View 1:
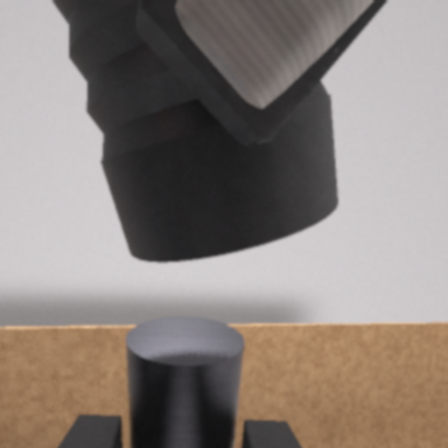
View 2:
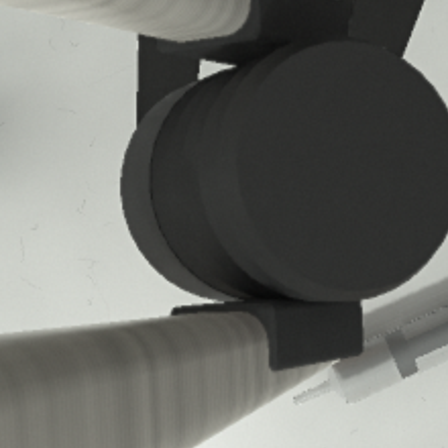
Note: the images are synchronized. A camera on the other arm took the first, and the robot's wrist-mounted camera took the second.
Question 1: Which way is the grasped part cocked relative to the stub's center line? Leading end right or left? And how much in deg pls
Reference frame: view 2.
16° left
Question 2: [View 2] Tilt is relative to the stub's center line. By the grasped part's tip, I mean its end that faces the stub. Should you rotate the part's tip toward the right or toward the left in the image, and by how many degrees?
Toward the right, 16°
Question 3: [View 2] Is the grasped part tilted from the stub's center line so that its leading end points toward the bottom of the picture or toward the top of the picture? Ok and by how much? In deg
1° down
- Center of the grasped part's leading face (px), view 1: (228, 225)
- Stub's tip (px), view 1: (185, 337)
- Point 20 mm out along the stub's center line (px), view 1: (189, 200)
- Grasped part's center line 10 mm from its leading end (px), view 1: (213, 147)
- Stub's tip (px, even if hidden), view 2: (262, 195)
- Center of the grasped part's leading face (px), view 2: (230, 190)
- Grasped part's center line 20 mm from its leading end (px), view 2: (292, 178)
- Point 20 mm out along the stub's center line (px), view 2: (278, 187)
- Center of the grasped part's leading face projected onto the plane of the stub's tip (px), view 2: (221, 196)
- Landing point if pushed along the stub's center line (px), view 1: (220, 336)
